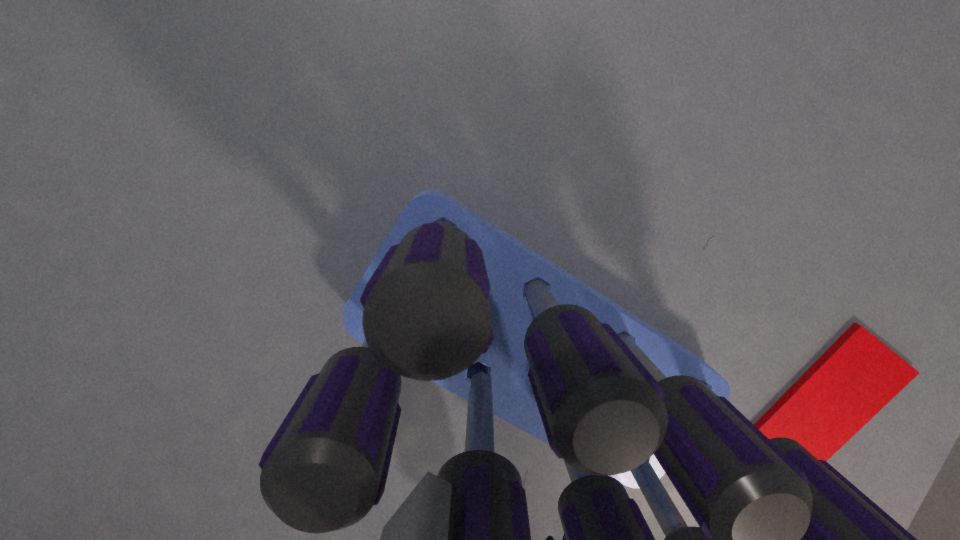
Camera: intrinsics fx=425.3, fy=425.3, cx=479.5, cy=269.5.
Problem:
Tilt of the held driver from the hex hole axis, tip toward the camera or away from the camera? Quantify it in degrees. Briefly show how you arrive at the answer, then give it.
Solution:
Tip at [480, 380]
50 mm back along its center line: [478, 479]
If it were straight, that would be at [491, 481]
The difference has a component of 3.5 px toward the camera
At about 3.1 px/mm, that's 3.5 / 3.1 = 1.1 mm
Its back end leans asin(1.1 / 50) = 1° that way, so its tip points away from the camera
=> away, 1 degree
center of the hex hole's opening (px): [477, 373]
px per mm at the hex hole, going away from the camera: 2.3
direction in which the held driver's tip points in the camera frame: [0.01, -0.27, 0.96]
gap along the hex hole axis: 6.4 mm
